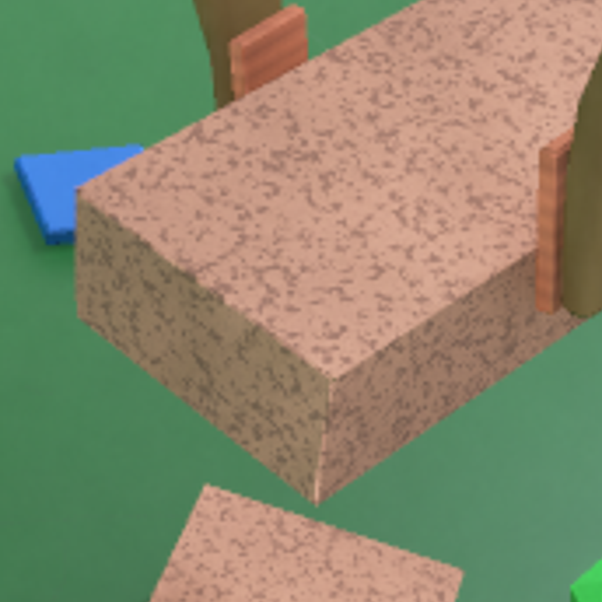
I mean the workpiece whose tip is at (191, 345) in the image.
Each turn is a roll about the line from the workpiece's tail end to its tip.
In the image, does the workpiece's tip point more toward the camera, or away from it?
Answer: toward
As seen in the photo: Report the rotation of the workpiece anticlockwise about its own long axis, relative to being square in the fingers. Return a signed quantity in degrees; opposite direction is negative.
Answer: -11
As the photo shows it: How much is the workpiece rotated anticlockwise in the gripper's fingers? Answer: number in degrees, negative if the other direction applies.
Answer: -11
